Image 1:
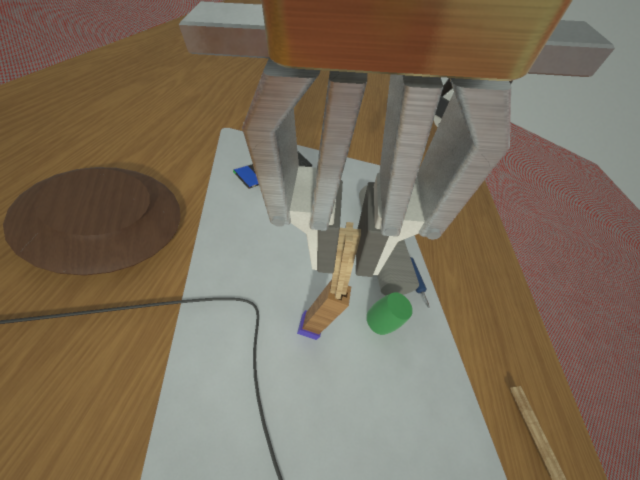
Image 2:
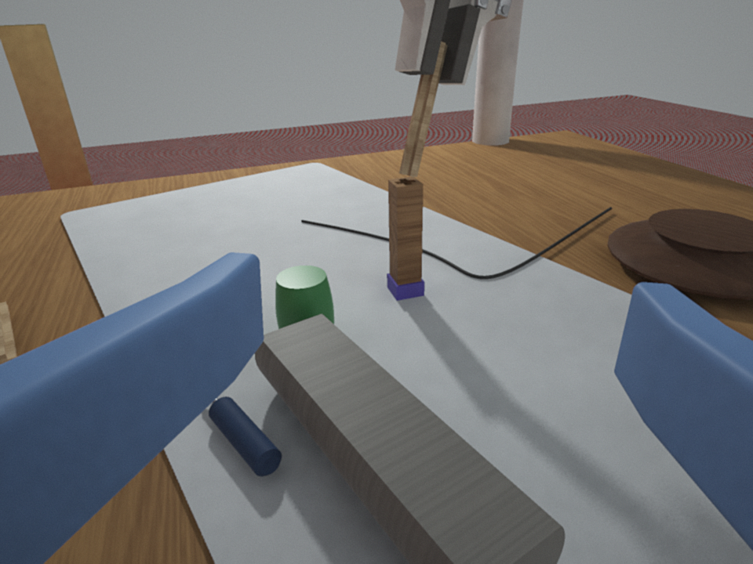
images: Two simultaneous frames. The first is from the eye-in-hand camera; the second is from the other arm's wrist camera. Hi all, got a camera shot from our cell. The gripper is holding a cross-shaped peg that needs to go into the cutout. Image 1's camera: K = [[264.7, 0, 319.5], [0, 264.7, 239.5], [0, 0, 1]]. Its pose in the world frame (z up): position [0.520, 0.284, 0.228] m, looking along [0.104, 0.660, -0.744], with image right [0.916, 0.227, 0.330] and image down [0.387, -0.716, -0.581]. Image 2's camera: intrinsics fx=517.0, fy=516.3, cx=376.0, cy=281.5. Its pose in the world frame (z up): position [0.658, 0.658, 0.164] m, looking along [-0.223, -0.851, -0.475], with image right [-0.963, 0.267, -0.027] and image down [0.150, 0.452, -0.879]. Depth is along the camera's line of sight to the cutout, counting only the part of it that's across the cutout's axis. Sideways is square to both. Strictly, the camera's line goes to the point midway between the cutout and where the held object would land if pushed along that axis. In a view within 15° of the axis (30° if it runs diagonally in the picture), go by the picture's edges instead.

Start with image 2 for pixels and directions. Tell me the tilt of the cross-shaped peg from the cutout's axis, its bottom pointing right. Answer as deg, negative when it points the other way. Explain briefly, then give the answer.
Bottom at (408, 175)
50 mm back along its center line: (428, 85)
If it were straight, that would be at (408, 83)
The difference has a component of 20.6 px right
At about 1.85 px/mm, that's 20.6 / 1.85 = 11.1 mm
Its top leans asin(11.1 / 50) = 13° that way, so its bottom points left
So: -13
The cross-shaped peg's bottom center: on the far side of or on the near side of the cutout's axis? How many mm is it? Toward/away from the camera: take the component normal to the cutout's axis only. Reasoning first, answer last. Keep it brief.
Image 2: bottom at (408, 175), cutout at (405, 181)
Image 1: bottom at (338, 291), cutout at (340, 292)
Let g be the gap along the axis, d the offset away from image 2's camera, and s the offset to the right in image 2
s ≈ 1.5 mm
In image 2 it looks 3.7 mm out along the axis: 0.95 g + 0.3 d = 3.7
In image 1 it looks -0.5 mm out along the axis: 0.58 g - 0.81 d - 0.09 s = -0.5
Solving: g = 3.1 mm, d = 2.6 mm
So: Far side, 2.6 mm
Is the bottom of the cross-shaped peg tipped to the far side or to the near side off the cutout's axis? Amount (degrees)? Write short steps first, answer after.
If it were straight, the cross-shaped peg would be seen about 73° from end-on
It's seen about 87° from end-on
Its top leans 87 - 73 = 14° to the far side, so its bottom points to the near side
So: Near side, 14°
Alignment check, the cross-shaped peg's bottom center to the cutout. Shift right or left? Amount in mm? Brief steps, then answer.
Bottom at (408, 175), cutout at (405, 181)
Gap along the axis ≈ 3.1 mm
Pushed straight in, it lands at (408, 180)
Its miss has a component of 2.7 px right
Scale that way ≈ 1.74 px/mm
Offset = 2.7 / 1.74 = 1.6 mm
So: Left, 1.6 mm
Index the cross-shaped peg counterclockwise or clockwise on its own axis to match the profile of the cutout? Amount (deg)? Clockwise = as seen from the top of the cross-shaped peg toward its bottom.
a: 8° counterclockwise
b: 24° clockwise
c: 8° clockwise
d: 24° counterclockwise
c
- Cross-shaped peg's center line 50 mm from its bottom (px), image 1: (345, 255)
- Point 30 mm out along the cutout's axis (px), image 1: (358, 271)
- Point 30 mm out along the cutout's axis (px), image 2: (405, 128)
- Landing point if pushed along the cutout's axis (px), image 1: (336, 293)
